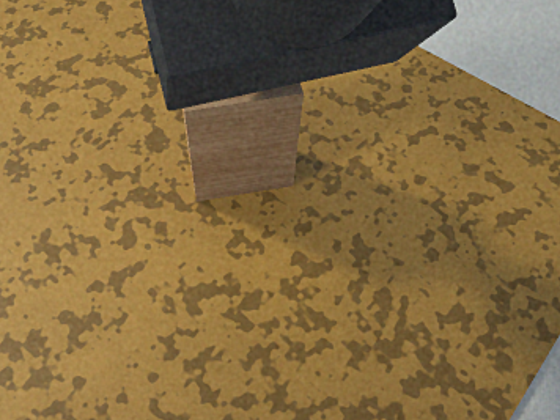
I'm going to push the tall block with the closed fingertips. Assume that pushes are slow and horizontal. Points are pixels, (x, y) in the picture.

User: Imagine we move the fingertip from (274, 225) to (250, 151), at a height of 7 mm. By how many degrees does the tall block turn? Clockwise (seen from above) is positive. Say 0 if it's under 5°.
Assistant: -29
